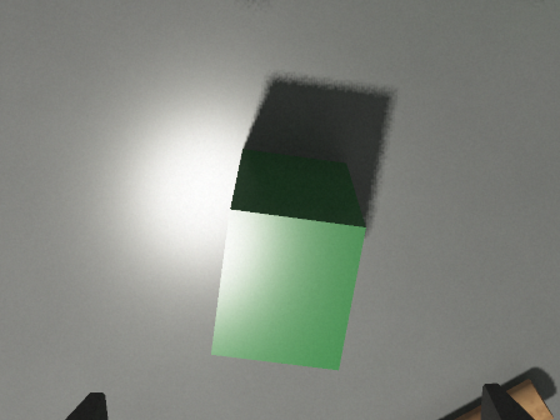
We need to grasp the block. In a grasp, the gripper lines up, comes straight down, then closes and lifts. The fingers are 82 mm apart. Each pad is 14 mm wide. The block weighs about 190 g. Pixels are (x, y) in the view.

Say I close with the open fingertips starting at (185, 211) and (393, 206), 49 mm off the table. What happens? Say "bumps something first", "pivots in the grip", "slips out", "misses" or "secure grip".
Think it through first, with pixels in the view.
Way in: clear.
The fingers overlap it by 26 mm from their tips.
Width at the pads: 50 mm
Once gripped, the pads press on it about 5° from head-on.
Weight: about 190 g
Center of mass: (285, 248), 24 mm horizontally from the middle of where it's gripped
The pads can hold that.
Answer: secure grip
